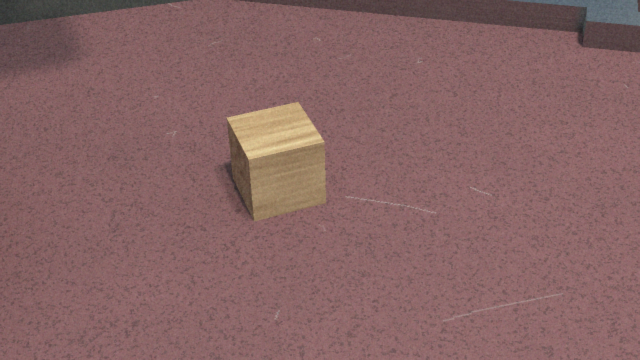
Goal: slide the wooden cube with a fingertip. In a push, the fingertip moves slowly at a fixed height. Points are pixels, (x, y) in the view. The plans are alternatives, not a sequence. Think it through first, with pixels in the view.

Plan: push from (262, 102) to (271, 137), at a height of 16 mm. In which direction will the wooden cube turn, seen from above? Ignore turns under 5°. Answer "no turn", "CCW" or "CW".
Center of mass: (276, 160)
The line of the push goes through the center of mass.
That leaves almost no lever to turn it.
Answer: no turn

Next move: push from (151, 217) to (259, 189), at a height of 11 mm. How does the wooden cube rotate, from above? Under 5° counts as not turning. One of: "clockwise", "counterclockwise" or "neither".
Center of mass: (276, 160)
Looking along the push, its line passes 11 mm right of the center of mass.
Pushing on the right turns it counterclockwise.
Answer: counterclockwise

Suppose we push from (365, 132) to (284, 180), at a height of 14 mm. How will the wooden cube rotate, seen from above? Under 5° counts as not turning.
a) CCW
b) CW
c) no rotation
Center of mass: (276, 160)
Looking along the push, its line passes 11 mm left of the center of mass.
Pushing on the left turns it clockwise.
Answer: b

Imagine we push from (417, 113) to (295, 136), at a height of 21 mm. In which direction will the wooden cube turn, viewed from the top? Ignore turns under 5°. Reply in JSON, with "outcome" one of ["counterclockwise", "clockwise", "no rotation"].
Center of mass: (276, 160)
The line of the push goes through the center of mass.
That leaves almost no lever to turn it.
Answer: {"outcome": "no rotation"}
